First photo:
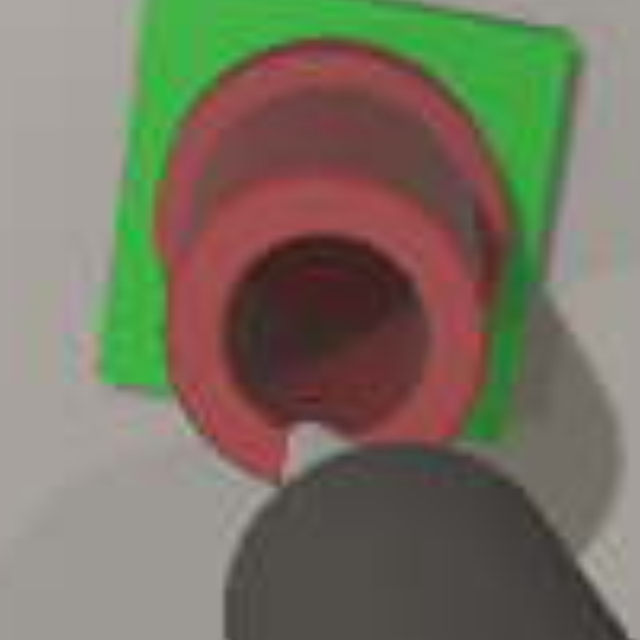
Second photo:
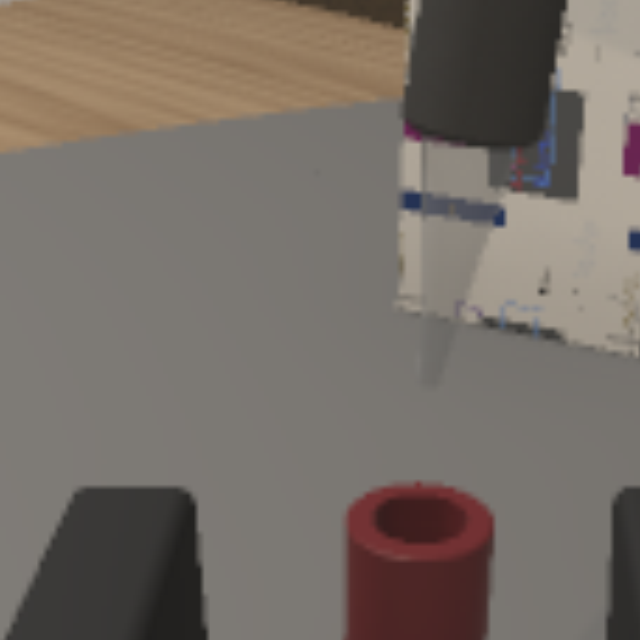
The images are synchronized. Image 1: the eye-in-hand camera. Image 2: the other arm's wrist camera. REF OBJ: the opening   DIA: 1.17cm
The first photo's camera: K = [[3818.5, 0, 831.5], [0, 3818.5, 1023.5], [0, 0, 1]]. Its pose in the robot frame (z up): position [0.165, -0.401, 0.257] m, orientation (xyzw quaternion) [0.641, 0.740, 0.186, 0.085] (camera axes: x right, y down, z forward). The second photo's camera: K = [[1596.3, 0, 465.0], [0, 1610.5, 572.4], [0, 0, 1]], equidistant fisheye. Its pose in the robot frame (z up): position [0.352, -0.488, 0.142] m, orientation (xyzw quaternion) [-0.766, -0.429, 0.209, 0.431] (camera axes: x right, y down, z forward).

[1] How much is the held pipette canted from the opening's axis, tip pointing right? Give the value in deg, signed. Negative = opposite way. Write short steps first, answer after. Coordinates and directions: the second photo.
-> Tip at (428, 385)
30 mm back along its center line: (471, 130)
If it were straight, that would be at (440, 133)
The difference has a component of 30.8 px right
At about 9.26 px/mm, that's 30.8 / 9.26 = 3.3 mm
Its rear end leans asin(3.3 / 30) = 6° that way, so its tip points left
Final answer: -6

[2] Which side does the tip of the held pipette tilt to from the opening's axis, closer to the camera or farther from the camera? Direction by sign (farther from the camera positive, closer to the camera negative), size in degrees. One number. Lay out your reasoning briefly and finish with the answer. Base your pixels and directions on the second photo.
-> If it were straight, the held pipette would be seen about 64° from end-on
It's seen about 69° from end-on
Its rear end leans 69 - 64 = 5° farther from the camera, so its tip points closer to the camera
Final answer: -5

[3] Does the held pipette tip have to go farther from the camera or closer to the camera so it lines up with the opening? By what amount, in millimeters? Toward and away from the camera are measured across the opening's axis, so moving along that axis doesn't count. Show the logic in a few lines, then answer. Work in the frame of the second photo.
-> The second photo: tip at (428, 385), opening at (420, 518)
The first photo: tip at (308, 442), opening at (325, 337)
Let g be the gap along the axis, d the offset away from the second photo's camera, and s the offset to the right in the second photo
s ≈ 0.3 mm
In the second photo it looks 15.3 mm out along the axis: 0.86 g + 0.51 d = 15.3
In the first photo it looks 5.4 mm out along the axis: 0.22 g - 0.78 d + 0.59 s = 5.4
Solving: g = 18.6 mm, d = -1.4 mm
Final answer: 1.4 mm farther
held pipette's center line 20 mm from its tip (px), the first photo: (364, 546)
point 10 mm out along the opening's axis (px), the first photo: (323, 378)
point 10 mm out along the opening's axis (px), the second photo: (423, 445)
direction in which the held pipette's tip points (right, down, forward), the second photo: [-0.16, 0.88, 0.46]
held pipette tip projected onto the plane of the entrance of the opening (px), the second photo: (422, 525)
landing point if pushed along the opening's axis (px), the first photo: (313, 361)

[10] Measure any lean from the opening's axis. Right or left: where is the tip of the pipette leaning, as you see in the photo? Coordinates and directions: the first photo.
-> left

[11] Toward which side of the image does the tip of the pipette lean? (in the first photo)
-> Left
